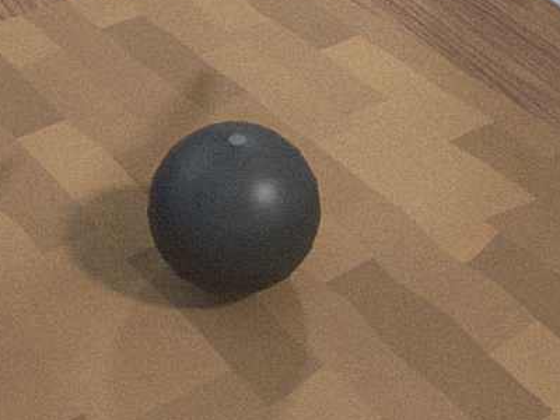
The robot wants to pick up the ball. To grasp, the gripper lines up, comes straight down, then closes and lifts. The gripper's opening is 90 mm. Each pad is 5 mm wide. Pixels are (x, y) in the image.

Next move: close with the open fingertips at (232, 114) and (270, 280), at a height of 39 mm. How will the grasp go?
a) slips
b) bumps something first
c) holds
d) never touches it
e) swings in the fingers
c
